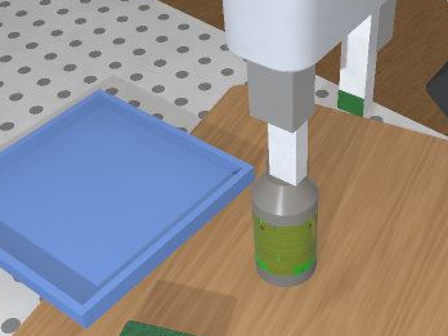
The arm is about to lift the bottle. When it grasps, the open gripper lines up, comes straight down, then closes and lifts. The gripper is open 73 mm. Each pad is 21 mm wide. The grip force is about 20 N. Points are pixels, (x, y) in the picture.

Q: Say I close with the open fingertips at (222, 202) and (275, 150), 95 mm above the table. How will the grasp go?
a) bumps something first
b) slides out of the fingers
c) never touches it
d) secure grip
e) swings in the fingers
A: b
